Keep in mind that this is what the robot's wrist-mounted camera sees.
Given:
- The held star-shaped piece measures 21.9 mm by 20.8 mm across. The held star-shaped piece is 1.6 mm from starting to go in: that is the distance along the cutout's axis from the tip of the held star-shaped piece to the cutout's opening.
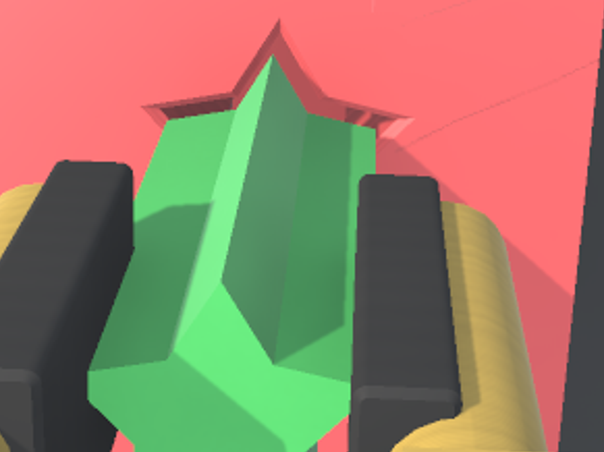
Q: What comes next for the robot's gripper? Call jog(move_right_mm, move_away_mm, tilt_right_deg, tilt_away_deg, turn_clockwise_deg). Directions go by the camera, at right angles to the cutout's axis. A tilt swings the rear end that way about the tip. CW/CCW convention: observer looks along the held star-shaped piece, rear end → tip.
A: jog(0.6, 0.3, 0, 0, 0)
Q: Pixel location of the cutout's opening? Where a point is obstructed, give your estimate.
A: (276, 153)
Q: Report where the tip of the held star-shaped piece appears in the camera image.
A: (270, 155)
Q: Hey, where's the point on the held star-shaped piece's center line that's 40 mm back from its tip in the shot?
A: (226, 386)
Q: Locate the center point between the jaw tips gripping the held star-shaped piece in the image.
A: (244, 277)
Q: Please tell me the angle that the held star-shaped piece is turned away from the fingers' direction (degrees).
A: 0°
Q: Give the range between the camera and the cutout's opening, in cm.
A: 13.1 cm
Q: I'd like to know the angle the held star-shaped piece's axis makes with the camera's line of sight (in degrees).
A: 25°
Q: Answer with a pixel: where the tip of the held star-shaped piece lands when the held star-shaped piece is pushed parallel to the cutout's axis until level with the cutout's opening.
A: (272, 149)
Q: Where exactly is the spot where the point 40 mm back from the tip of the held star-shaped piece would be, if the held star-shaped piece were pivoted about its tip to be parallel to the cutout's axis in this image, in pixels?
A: (225, 387)
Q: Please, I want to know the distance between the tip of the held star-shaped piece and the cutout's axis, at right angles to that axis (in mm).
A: 0.6 mm
